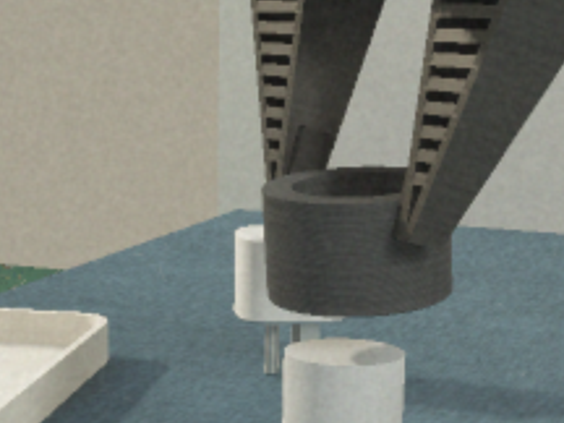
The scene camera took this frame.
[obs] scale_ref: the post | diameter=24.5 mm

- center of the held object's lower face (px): (359, 292)
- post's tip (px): (344, 351)
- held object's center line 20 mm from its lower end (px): (356, 193)
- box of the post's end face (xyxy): [284, 338, 405, 365]
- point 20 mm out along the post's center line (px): (348, 252)
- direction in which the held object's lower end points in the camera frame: [0.04, 0.92, 0.39]
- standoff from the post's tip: 11.1 mm
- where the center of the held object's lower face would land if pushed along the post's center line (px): (357, 346)
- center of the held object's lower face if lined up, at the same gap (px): (346, 297)
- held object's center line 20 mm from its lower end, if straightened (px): (363, 192)

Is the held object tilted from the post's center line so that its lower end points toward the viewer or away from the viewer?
away

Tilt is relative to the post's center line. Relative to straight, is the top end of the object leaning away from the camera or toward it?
It leans 4 degrees toward the camera.

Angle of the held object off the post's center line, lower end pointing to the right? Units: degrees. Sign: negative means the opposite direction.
4

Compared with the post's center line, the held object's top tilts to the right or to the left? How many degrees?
left, 4°

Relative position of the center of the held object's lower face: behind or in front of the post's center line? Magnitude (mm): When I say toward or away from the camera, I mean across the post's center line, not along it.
Hard to tell from this view: probably between 2.0 mm behind and 13.0 mm behind. A closer look or another angle would help.

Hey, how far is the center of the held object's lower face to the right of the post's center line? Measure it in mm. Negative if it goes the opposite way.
2.6

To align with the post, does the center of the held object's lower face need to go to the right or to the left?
left
